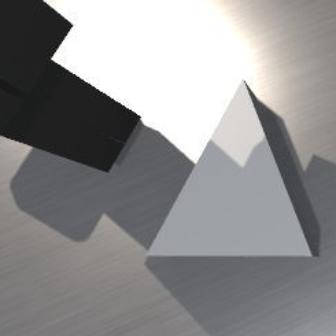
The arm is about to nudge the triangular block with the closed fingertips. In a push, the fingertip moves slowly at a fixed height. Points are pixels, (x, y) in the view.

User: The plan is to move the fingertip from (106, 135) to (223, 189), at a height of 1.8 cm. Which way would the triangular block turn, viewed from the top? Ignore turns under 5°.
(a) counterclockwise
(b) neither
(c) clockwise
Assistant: b
